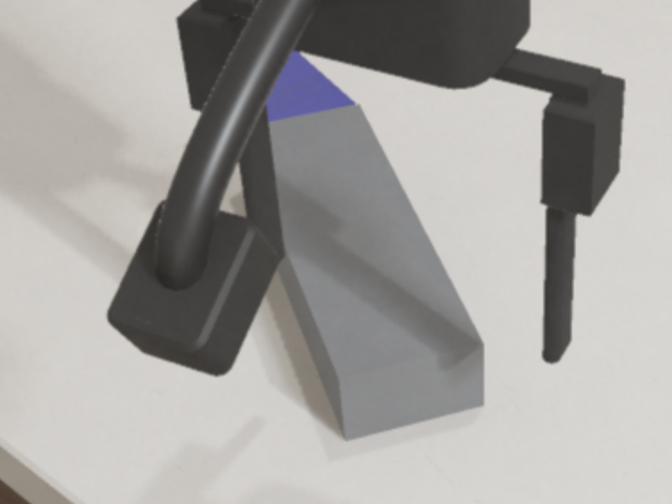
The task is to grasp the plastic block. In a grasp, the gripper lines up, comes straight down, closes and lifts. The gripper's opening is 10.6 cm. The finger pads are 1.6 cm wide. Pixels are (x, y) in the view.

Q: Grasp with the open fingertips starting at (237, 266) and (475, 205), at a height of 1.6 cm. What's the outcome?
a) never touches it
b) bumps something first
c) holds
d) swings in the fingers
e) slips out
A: c
